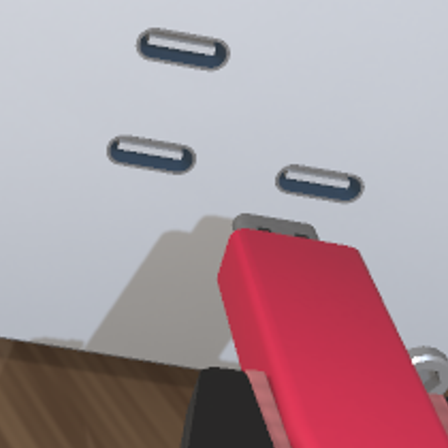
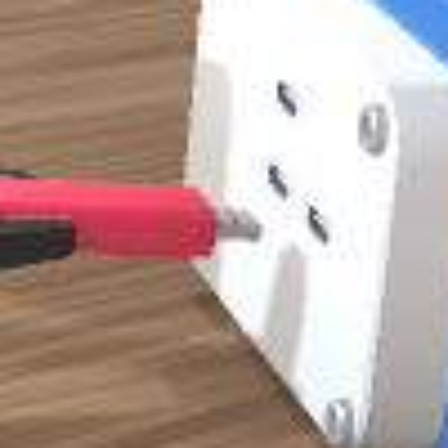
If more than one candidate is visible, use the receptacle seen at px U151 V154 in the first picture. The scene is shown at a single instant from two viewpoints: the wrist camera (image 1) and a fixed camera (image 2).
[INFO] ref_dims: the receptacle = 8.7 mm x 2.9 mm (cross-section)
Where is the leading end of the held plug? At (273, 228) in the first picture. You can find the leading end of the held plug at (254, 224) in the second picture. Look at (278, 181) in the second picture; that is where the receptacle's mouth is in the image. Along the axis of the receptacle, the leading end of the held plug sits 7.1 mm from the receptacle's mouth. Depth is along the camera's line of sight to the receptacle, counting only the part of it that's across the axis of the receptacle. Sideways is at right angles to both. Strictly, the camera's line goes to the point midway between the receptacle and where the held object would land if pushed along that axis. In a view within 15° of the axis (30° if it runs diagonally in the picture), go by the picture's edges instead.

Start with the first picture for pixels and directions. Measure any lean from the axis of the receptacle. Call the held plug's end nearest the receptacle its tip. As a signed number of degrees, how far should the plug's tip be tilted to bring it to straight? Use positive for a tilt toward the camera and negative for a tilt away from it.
+3°
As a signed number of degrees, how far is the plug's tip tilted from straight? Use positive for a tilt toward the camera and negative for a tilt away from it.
-3°
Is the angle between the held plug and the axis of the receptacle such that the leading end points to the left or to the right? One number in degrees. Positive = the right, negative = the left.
1
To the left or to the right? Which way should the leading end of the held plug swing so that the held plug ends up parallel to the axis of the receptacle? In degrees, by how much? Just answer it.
Left, 1°
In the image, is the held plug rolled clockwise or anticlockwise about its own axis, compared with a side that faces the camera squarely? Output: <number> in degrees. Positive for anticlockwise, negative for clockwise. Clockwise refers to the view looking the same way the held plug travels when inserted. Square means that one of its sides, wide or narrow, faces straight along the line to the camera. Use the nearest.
-33
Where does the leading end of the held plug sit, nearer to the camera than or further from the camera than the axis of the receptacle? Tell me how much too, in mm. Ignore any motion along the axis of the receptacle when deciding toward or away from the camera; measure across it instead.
Further, 7.9 mm
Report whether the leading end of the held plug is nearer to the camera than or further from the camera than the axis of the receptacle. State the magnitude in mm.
Further, 7.9 mm
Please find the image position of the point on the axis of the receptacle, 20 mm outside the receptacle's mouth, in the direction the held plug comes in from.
(179, 265)
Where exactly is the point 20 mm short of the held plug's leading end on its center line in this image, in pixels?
(317, 345)
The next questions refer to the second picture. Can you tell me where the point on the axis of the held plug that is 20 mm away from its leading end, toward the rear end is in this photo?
(111, 218)
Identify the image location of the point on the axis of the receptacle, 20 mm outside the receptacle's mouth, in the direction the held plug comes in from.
(140, 182)
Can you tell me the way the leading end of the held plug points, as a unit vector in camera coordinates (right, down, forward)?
[0.98, 0.05, 0.21]
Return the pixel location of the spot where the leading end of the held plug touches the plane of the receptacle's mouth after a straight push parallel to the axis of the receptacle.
(303, 224)
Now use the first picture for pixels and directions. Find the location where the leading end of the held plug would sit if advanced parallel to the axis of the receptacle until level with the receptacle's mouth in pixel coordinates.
(259, 191)
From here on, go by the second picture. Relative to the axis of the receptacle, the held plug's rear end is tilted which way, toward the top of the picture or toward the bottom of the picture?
Up
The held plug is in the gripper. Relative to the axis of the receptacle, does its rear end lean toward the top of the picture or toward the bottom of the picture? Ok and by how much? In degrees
Up, 3°
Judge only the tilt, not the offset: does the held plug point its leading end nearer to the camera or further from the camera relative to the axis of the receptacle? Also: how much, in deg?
Nearer, 1°
